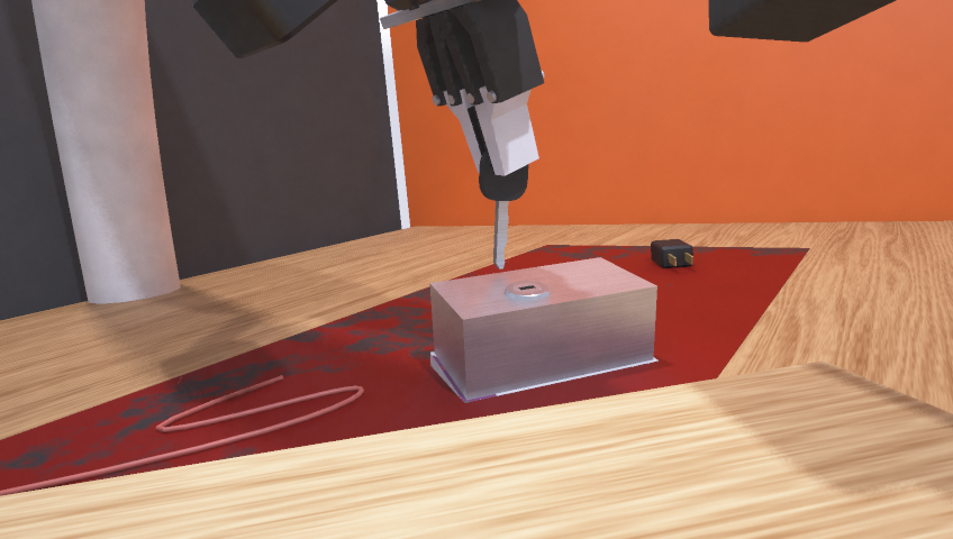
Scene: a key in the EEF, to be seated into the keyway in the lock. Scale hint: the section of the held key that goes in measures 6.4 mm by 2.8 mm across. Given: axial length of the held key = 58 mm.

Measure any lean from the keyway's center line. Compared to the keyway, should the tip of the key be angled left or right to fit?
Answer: Right.

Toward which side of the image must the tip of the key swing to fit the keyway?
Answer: Right

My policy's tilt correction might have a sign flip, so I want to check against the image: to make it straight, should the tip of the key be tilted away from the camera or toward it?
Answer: The tip should be tilted away from the camera.

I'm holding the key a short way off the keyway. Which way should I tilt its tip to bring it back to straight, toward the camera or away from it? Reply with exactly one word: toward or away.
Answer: away

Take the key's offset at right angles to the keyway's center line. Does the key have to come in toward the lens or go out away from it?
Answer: in

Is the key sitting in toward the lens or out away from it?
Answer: out

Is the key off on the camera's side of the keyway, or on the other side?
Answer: the other side

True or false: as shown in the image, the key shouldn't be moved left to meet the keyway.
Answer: True
